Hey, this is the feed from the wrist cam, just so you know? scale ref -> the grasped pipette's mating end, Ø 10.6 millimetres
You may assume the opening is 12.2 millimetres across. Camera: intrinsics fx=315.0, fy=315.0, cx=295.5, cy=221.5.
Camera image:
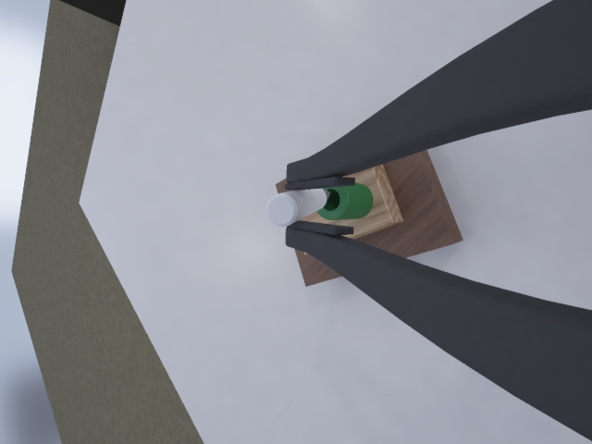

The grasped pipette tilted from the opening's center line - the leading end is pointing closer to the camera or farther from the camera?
farther

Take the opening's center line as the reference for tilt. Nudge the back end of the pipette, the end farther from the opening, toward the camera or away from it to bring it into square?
Away from it

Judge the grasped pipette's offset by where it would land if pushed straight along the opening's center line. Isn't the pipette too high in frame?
Yes

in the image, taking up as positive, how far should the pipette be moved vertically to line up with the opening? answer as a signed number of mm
-3.4 mm

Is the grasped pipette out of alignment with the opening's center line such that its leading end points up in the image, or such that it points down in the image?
up

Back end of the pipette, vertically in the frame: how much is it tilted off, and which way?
5.7°, down
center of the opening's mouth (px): (330, 199)
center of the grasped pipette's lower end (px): (328, 193)
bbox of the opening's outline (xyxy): [321, 188, 340, 211]
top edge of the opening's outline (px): (331, 188)
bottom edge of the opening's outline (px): (329, 211)
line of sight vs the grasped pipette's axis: 13.2°
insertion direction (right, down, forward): [0.62, -0.03, 0.78]
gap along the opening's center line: 1.6 mm
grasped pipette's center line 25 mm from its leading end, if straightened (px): (300, 191)
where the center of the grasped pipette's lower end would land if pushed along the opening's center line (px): (329, 193)
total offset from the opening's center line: 3.5 mm
